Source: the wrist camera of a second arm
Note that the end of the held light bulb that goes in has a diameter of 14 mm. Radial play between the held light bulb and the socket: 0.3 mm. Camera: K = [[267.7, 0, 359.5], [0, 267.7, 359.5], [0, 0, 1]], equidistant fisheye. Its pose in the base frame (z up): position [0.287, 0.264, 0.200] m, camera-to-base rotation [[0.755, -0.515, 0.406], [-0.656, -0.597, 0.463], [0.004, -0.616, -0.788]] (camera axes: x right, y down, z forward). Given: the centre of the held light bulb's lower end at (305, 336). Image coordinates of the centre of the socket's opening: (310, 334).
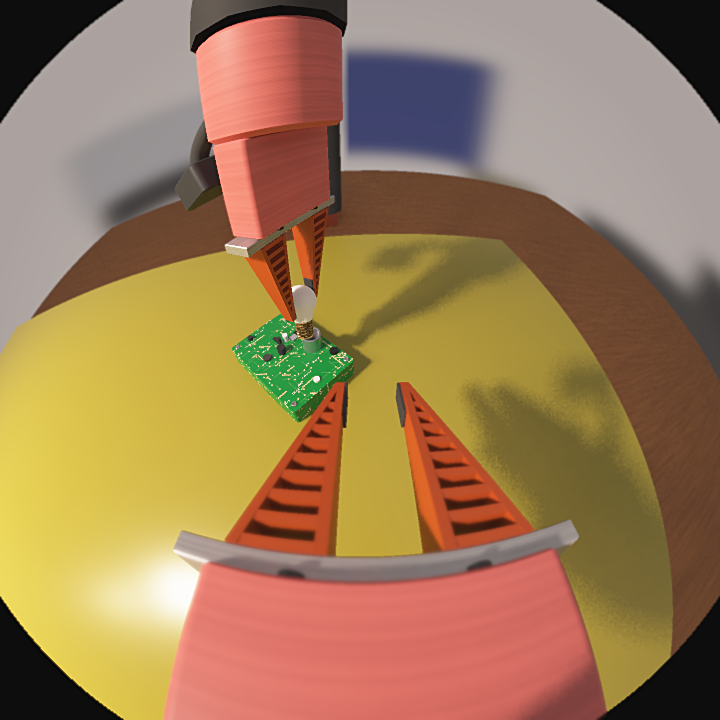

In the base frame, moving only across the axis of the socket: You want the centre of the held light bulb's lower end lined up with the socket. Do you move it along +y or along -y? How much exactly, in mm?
+y, 9 mm
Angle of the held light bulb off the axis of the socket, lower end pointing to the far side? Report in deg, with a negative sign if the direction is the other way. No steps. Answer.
-24
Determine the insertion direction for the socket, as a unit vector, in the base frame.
[0.00, 0.00, -1.00]
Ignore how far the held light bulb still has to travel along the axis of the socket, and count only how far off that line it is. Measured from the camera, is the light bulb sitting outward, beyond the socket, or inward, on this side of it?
Inward
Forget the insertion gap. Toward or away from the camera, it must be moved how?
Away from the camera
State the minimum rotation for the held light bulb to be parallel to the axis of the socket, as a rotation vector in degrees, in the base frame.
[21, -13, 0]
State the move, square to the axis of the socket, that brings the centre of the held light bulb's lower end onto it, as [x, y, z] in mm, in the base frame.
[9.1, 8.9, 0.0]
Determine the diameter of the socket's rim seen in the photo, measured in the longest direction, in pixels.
17 px
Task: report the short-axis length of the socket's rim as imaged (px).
12 px
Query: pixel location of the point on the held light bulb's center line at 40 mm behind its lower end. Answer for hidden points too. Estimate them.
(298, 287)
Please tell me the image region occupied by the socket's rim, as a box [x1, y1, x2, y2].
[302, 328, 319, 340]
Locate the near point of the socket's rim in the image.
(311, 340)
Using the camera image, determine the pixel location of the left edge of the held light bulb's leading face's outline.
(297, 337)
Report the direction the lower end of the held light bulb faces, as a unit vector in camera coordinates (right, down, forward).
[0.06, 0.88, 0.47]
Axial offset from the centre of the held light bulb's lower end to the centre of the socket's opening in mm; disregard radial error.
11 mm
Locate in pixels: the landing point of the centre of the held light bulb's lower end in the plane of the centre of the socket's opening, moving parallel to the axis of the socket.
(307, 345)
